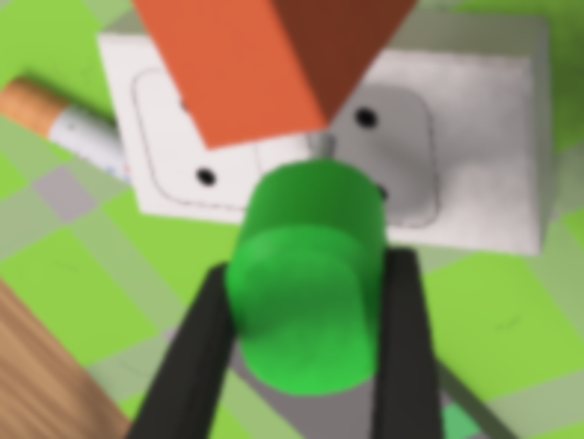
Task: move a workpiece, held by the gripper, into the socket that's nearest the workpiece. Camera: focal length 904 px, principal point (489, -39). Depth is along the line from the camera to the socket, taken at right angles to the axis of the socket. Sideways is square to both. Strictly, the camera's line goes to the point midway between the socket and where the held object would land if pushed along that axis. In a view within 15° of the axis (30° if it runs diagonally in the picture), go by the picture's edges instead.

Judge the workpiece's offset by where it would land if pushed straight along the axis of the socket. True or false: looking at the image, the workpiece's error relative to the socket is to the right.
False
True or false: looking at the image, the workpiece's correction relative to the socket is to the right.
True
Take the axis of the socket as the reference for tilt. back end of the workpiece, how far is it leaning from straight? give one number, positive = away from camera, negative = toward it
-9°
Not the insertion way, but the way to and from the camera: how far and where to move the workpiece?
2.9 mm closer to the camera
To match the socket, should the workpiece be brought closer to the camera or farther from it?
Closer
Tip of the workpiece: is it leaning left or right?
Left.
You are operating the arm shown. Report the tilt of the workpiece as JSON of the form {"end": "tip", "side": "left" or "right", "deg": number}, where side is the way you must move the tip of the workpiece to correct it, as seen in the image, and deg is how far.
{"end": "tip", "side": "right", "deg": 14}
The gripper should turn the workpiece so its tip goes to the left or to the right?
So the tip goes to the right.
